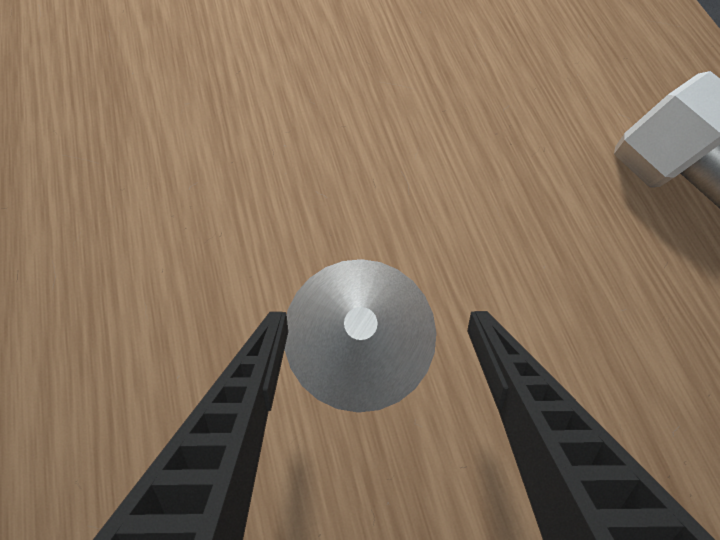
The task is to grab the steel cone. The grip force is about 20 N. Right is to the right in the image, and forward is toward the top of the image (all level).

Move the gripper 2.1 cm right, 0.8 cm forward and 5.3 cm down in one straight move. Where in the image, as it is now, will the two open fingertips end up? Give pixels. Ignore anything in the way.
[343, 326] and [477, 326]

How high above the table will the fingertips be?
-1.4 cm

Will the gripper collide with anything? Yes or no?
Yes

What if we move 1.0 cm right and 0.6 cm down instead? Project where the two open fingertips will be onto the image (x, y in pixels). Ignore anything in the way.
[314, 324] and [489, 323]

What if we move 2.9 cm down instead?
[297, 334] and [451, 333]

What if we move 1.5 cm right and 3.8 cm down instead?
[330, 337] and [477, 336]
